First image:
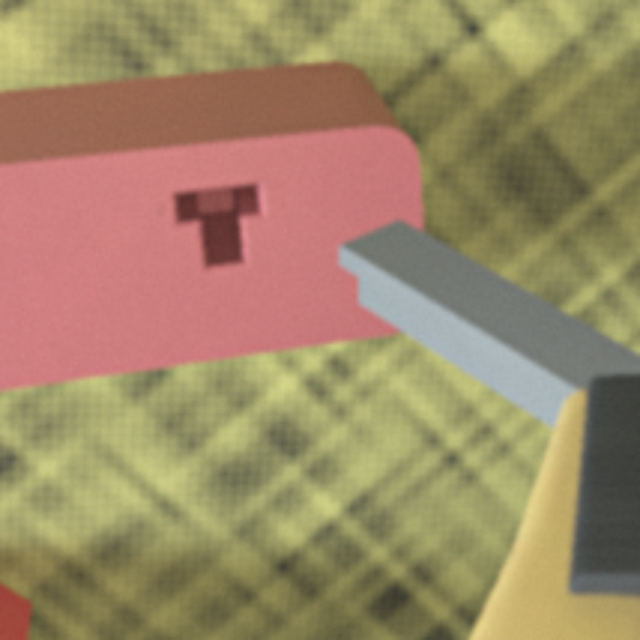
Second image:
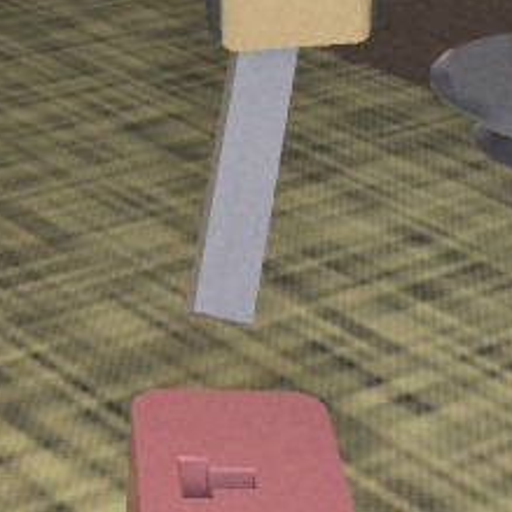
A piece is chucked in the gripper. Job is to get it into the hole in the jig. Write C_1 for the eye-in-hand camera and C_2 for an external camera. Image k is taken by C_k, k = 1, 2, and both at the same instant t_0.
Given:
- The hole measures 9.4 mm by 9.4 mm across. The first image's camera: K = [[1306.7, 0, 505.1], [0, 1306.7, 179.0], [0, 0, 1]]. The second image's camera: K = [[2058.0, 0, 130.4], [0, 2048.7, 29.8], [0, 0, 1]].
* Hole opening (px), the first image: (222, 228)
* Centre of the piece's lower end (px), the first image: (370, 264)
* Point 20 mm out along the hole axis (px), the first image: (234, 297)
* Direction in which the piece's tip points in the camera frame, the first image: [-0.71, -0.36, 0.60]
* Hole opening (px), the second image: (218, 477)
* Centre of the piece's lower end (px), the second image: (219, 319)
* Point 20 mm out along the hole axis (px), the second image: (228, 337)
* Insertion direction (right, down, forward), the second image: [-0.05, 0.95, 0.32]
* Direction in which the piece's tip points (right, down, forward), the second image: [-0.18, 0.96, -0.22]
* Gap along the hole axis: 15.3 mm
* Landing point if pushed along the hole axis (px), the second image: (212, 420)
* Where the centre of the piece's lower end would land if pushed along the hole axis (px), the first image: (349, 216)

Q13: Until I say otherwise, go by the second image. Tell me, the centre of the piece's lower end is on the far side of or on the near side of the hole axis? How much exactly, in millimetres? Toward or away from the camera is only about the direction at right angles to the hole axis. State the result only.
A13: 14.6 mm to the far side

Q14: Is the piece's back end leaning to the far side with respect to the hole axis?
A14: Yes

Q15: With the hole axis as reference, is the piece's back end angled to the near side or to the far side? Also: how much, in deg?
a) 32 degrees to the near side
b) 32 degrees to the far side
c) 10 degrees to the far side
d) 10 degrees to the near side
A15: b

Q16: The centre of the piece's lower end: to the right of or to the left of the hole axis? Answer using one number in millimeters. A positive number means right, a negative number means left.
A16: -1.3

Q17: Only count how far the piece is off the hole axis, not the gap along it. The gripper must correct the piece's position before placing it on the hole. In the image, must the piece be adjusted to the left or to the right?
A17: To the right

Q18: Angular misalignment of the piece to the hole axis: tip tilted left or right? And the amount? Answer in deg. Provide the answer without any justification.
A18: 6 degrees left

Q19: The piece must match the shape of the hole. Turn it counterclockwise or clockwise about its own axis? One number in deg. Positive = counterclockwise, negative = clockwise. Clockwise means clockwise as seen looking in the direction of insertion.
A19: -1

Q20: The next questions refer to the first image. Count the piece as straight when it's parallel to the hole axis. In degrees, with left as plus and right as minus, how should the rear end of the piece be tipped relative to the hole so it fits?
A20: +28°
